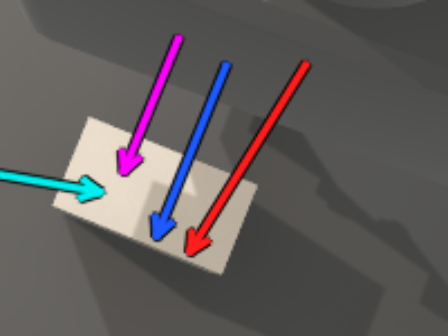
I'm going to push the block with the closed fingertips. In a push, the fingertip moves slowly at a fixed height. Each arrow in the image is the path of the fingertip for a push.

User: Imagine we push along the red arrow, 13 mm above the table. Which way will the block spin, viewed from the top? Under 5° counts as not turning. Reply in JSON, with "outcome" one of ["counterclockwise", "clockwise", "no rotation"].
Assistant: {"outcome": "clockwise"}
